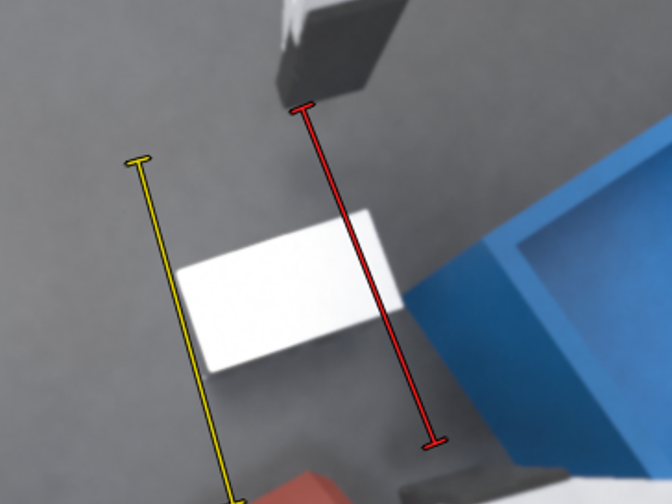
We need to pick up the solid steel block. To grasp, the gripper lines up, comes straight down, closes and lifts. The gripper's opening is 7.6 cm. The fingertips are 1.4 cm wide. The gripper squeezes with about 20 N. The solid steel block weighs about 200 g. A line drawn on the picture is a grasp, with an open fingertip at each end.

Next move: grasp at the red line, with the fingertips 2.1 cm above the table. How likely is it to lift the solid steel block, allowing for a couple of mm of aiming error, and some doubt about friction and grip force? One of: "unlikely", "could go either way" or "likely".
likely
